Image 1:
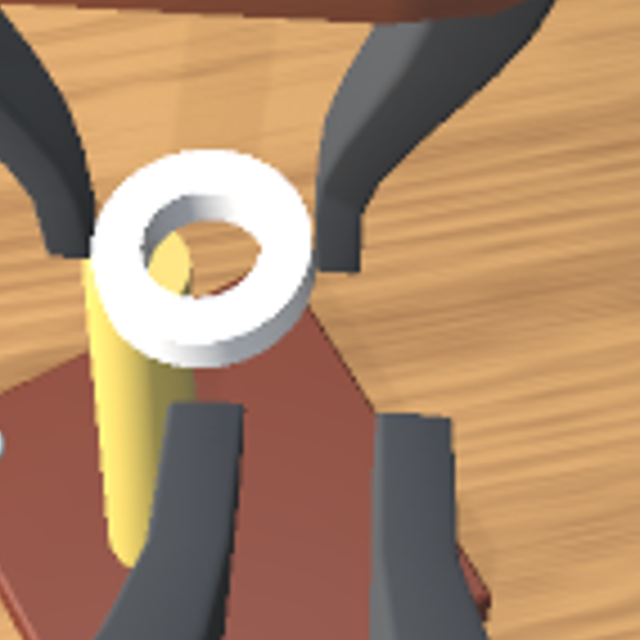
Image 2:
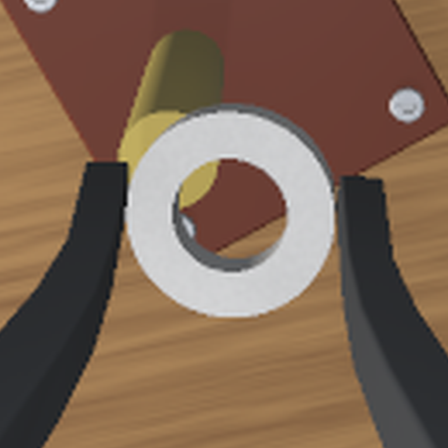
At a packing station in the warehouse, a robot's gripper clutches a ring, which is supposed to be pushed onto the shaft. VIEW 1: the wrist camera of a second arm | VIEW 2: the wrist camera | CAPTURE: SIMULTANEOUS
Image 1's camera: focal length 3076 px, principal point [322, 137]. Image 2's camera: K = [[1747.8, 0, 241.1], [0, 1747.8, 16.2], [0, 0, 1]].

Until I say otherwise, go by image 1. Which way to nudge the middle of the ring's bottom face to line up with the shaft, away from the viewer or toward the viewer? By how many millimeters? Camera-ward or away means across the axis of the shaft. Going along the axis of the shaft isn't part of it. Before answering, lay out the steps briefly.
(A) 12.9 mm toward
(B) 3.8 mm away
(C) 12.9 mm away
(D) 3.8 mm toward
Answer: Image 1: leading end at [207, 272], shaft at [136, 265]
Image 2: leading end at [235, 203], shaft at [168, 160]
Let g be the gap along the axis, d the offset away from image 1's camera, and s the offset to the right in image 1
s ≈ 6.6 mm
In image 1 it looks -1.1 mm out along the axis: 0.49 g + 0.87 d - 0.02 s = -1.1
In image 2 it looks 2.9 mm out along the axis: 0.22 g - 0.94 d - 0.26 s = 2.9
Solving: g = 4.8 mm, d = -3.8 mm
=> B

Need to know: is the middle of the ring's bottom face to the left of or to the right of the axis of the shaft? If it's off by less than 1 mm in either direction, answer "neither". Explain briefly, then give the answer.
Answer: Leading end at [207, 272], shaft at [136, 265]
Gap along the axis ≈ 4.8 mm
Pushed straight on, it lands at [208, 297]
Its miss has a component of 69.9 px to the right
Scale that way ≈ 10.62 px/mm
Offset = 69.9 / 10.62 = 6.6 mm
=> Right
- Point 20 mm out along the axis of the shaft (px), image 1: [129, 154]
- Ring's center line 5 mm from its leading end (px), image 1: [201, 245]
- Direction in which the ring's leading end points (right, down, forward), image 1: [0.08, 0.53, 0.84]
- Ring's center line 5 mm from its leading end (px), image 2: [229, 215]
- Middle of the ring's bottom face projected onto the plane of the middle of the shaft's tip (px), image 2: [235, 192]

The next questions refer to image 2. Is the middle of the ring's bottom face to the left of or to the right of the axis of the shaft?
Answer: Right

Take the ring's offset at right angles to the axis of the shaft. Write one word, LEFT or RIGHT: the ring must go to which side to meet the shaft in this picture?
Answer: LEFT
